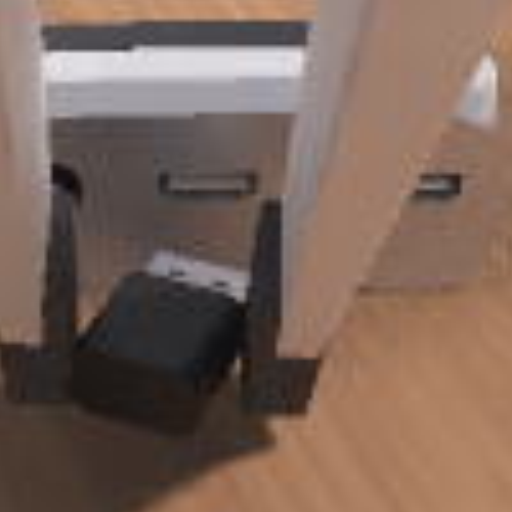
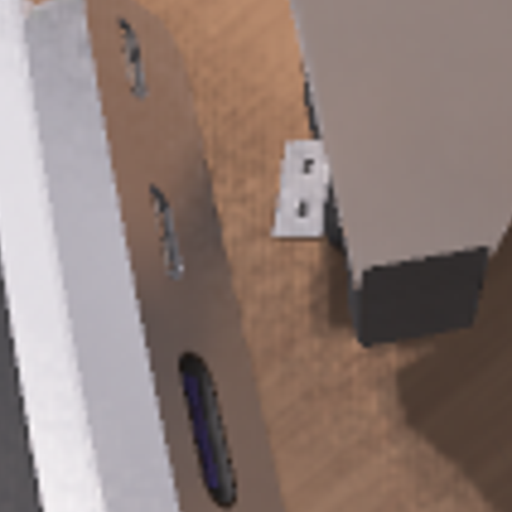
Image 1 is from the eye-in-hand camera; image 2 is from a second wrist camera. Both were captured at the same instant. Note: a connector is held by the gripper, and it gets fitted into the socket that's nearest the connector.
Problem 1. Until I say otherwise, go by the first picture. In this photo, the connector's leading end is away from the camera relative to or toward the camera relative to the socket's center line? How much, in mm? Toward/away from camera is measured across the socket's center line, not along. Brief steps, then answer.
The first picture: leading end at (208, 276), socket at (208, 187)
The second picture: leading end at (285, 194), socket at (167, 233)
Let g be the gap along the axis, d the offset away from the first picture's camera, and s the offset to the right in the first picture
s ≈ 0.0 mm
In the first picture it looks 12.1 mm out along the axis: 0.52 g + 0.85 d = 12.1
In the second picture it looks 17.3 mm out along the axis: 0.9 g + 0.39 d + 0.19 s = 17.3
Solving: g = 17.8 mm, d = 3.4 mm
So: Away, 3.4 mm

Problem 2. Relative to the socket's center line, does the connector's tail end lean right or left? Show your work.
Leading end at (208, 276)
20 mm back along its center line: (152, 359)
If it were straight, that would be at (207, 370)
The difference has a component of 55.3 px left
At about 8.09 px/mm, that's 55.3 / 8.09 = 6.8 mm
Its tail end leans asin(6.8 / 20) = 20° that way, so its leading end points right
So: Left

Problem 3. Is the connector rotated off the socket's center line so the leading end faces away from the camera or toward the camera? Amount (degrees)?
Away, 2 deg
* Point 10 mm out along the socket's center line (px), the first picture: (208, 225)
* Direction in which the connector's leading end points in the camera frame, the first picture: [0.37, -0.67, 0.65]
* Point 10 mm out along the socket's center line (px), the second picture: (226, 207)
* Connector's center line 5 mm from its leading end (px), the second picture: (317, 192)
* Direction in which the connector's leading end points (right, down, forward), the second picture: [-0.91, -0.03, 0.42]
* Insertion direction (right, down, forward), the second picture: [-0.89, 0.30, 0.33]
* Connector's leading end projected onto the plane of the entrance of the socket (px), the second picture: (178, 239)
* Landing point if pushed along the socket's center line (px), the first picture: (208, 206)
